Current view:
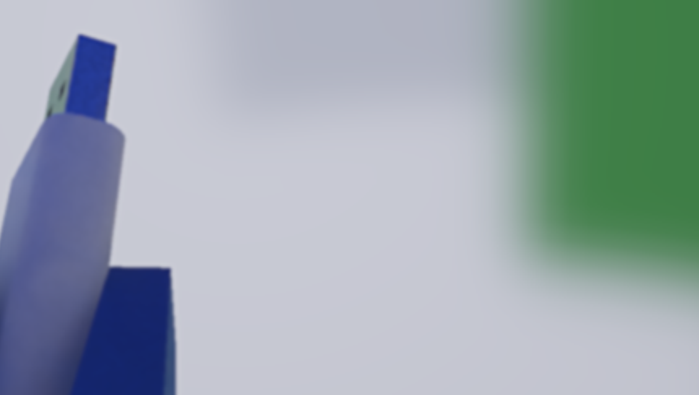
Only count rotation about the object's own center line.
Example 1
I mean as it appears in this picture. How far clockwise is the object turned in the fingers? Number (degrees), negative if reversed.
26.2

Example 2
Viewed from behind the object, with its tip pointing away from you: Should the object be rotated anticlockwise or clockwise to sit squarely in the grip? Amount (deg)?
26.2° anticlockwise

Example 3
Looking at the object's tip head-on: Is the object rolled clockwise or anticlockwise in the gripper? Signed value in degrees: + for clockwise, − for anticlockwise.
-26.2

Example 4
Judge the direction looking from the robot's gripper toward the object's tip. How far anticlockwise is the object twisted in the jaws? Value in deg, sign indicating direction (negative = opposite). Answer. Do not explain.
-26.2
